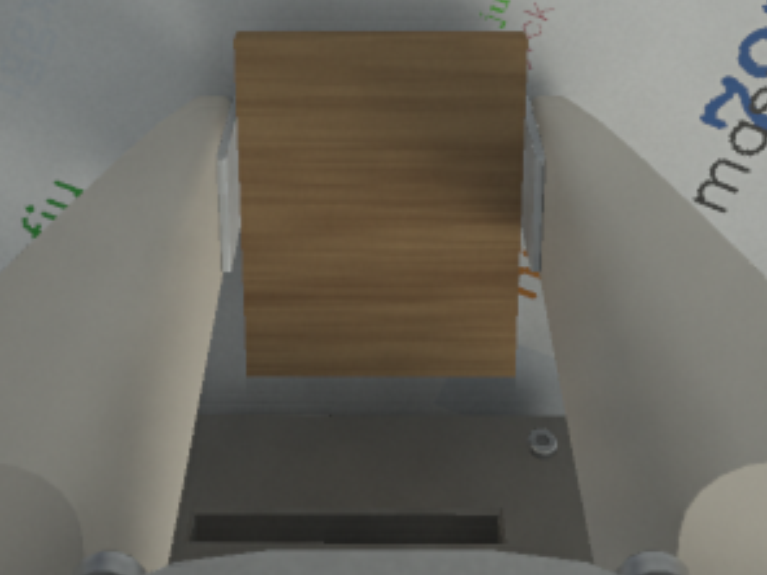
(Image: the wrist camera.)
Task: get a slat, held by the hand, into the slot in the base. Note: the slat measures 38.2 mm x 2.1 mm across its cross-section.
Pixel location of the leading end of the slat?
(380, 372)

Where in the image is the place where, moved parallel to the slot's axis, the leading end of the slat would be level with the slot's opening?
(380, 421)

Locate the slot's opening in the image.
(346, 525)

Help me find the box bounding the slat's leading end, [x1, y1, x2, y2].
[246, 366, 515, 378]

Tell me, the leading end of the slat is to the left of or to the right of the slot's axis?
right

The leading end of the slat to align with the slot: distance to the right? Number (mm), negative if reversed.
-4.8

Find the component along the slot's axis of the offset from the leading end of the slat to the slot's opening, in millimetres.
8.6

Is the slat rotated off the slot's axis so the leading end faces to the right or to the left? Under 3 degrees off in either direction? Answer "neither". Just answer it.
neither

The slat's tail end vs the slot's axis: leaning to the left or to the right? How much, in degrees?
0 degrees

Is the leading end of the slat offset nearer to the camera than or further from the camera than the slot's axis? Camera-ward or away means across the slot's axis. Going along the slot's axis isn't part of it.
further

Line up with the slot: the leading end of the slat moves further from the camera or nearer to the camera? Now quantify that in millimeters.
15.5 mm nearer

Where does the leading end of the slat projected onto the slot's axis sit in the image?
(345, 471)
